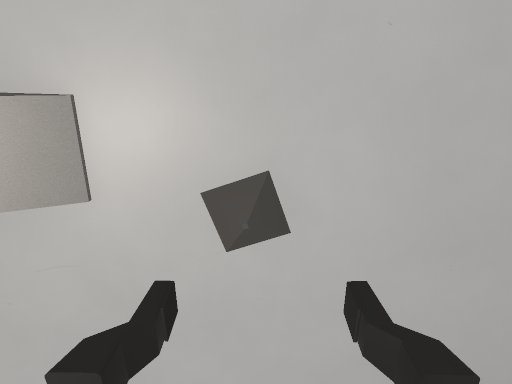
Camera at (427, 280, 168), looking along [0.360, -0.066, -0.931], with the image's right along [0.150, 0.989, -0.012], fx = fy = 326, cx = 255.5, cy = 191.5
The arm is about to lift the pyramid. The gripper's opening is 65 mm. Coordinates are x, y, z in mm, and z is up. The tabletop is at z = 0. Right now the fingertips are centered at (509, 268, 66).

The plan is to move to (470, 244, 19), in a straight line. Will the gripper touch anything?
No

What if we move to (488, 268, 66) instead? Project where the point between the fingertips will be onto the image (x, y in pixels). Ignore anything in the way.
(251, 249)

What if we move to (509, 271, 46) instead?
(266, 266)
